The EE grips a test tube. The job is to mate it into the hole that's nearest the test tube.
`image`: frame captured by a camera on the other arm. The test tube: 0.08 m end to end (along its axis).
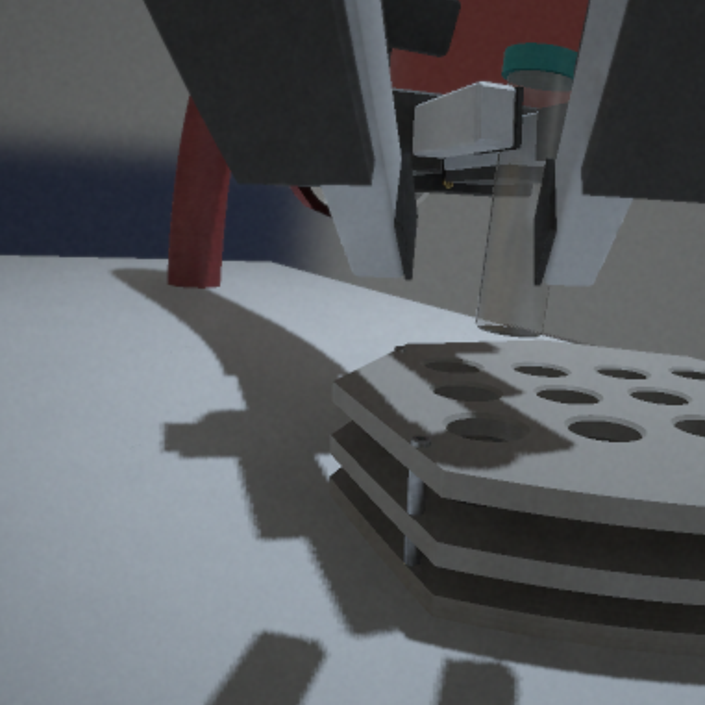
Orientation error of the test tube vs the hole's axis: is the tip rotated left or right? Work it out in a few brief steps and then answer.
Tip at [508, 331]
50 mm back along its center line: [532, 156]
If it were straight, that would be at [525, 155]
The difference has a component of 7.8 px right
At about 3.55 px/mm, that's 7.8 / 3.55 = 2.2 mm
Its tail end leans asin(2.2 / 50) = 3° that way, so its tip points left
Answer: Left
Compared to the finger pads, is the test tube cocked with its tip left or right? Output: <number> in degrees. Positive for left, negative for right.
5
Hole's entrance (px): [486, 426]
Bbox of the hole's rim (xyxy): [446, 413, 525, 439]
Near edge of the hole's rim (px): [484, 439]
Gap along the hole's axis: 27.3 mm
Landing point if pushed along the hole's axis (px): [499, 422]
